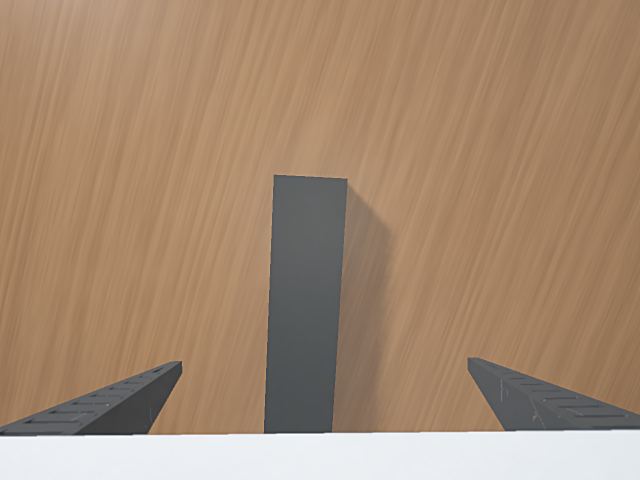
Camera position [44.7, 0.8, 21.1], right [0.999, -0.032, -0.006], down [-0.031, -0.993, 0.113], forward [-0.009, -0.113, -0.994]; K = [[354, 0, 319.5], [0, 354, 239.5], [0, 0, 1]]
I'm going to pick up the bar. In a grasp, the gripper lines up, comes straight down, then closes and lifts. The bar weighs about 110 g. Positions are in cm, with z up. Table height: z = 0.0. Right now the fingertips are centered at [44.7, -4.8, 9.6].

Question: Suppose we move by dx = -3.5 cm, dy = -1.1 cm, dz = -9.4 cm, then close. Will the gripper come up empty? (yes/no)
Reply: no
